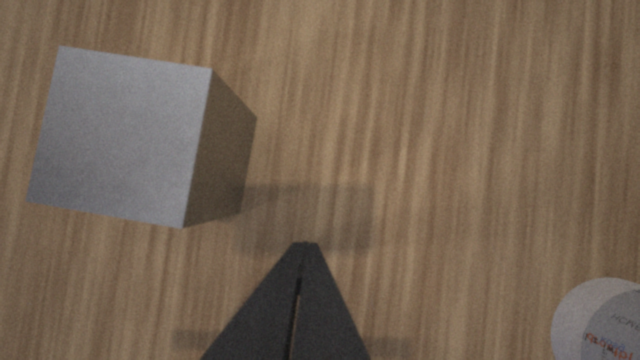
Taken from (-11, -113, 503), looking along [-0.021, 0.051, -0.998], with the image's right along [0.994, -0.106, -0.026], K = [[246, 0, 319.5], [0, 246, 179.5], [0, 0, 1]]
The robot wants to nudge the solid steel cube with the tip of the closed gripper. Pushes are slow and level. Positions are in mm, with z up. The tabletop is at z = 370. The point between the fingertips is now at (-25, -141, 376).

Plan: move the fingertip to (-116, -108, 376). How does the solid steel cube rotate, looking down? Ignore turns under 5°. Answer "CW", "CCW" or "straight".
straight

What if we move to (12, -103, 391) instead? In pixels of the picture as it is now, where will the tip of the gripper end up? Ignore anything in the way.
(375, 164)

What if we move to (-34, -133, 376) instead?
(285, 235)

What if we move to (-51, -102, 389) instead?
(237, 177)

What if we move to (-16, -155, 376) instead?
(325, 275)
